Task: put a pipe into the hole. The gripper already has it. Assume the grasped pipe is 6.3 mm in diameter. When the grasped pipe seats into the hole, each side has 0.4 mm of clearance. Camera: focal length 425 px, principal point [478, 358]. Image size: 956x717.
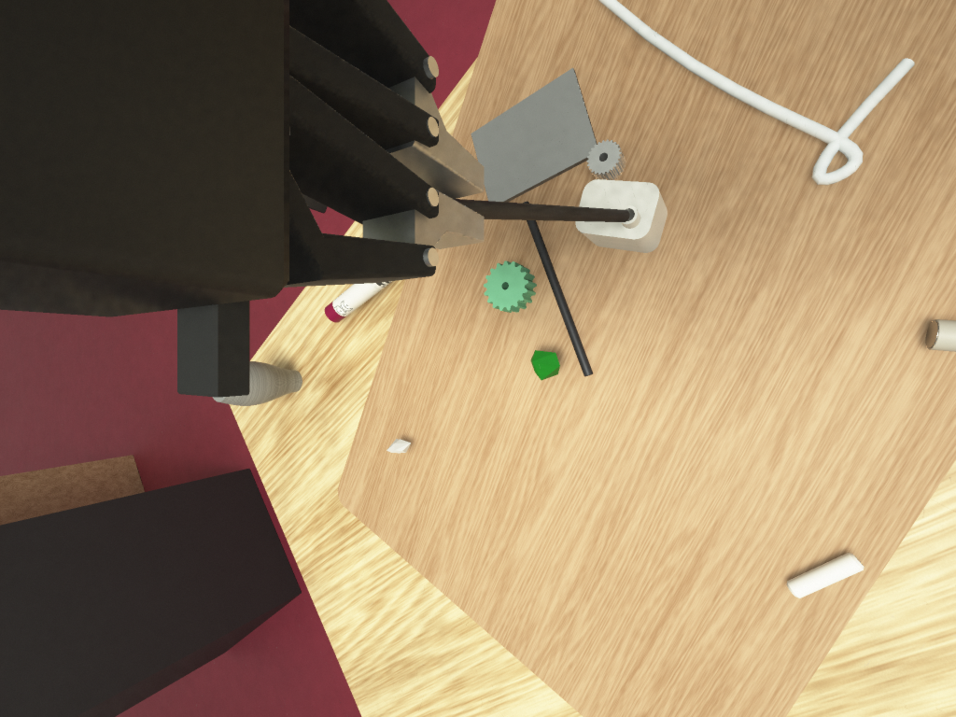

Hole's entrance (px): [627, 214]
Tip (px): [624, 216]
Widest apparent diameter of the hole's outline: 14 px
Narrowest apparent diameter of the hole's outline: 12 px
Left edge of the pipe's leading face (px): [618, 217]
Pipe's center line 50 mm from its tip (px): [571, 213]
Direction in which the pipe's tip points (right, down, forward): [0.71, -0.21, 0.68]
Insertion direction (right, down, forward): [0.51, 0.00, 0.86]
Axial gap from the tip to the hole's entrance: 10.3 mm
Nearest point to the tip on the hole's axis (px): [623, 209]
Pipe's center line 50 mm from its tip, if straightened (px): [598, 182]
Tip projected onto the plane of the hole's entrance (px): [628, 221]
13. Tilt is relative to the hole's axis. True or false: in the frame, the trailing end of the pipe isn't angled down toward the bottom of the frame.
False
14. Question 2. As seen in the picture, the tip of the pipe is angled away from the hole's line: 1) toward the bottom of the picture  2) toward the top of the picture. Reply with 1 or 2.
2
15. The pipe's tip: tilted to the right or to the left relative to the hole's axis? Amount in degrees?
Right, 15.2°
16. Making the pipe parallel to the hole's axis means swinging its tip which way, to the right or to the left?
Left
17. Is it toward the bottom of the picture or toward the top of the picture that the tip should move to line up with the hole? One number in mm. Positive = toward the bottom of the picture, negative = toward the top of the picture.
-3.6
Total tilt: 19.5°
